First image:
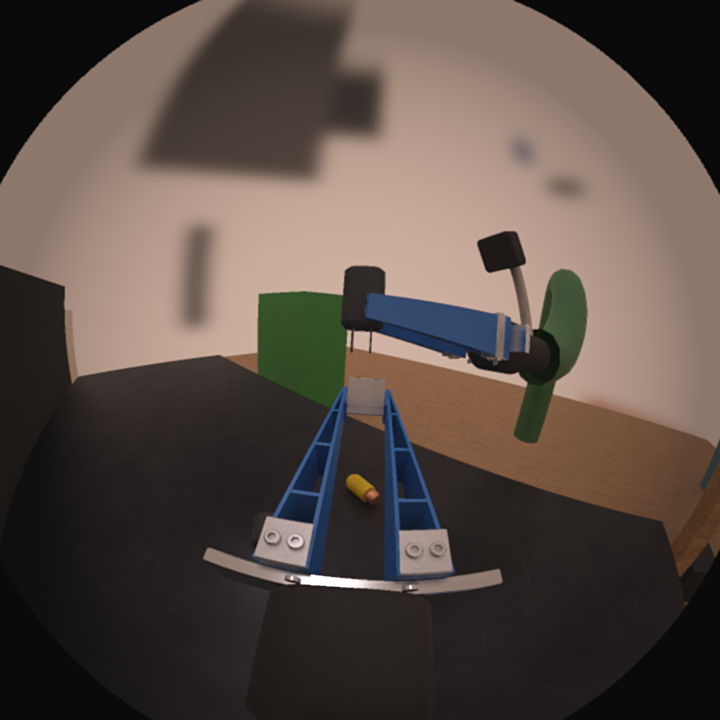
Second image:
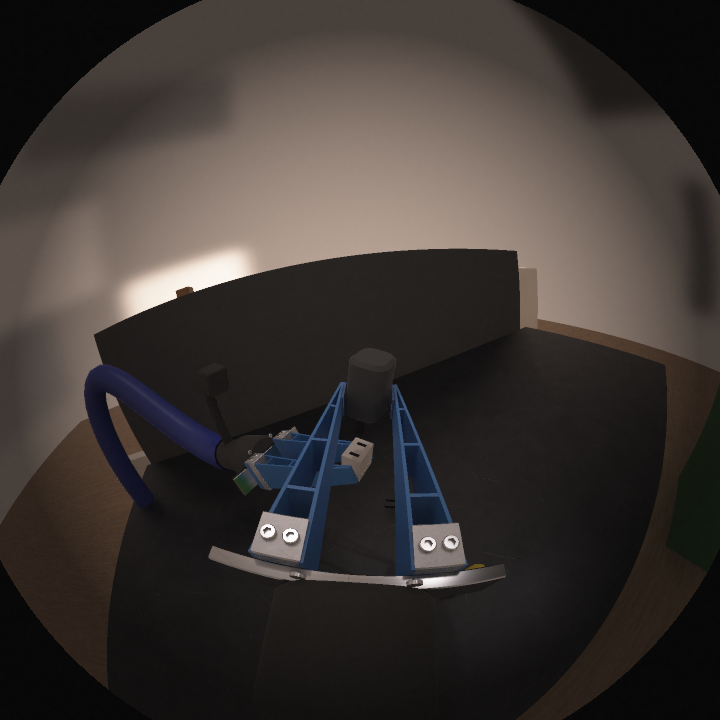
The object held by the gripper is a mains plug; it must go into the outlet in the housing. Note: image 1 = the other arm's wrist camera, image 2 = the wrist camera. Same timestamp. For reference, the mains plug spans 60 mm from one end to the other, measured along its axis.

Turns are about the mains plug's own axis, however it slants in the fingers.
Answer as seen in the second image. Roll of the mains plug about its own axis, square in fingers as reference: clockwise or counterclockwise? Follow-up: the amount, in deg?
clockwise, 24°
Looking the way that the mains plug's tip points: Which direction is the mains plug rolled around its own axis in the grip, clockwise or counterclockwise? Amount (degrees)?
clockwise, 24°
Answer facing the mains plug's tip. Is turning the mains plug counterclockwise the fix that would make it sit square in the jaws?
no
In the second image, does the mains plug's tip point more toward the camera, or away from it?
away
